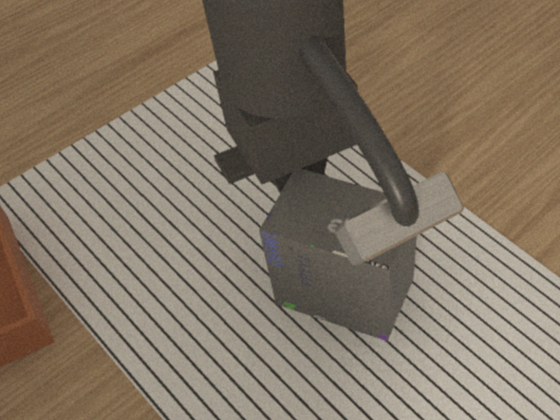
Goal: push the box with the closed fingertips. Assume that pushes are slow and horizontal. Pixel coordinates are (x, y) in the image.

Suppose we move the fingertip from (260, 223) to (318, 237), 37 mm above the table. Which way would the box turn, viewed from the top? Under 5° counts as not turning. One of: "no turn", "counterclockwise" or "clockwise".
clockwise

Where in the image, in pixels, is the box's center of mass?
(342, 256)

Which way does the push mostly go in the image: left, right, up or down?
right
